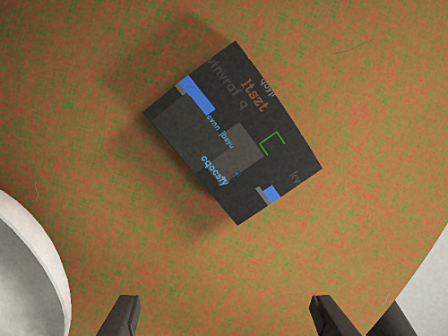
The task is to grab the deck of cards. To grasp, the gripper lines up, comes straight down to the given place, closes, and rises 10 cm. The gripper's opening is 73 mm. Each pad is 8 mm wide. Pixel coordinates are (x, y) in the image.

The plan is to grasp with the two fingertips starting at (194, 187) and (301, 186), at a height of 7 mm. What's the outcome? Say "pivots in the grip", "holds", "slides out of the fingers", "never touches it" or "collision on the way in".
slides out of the fingers
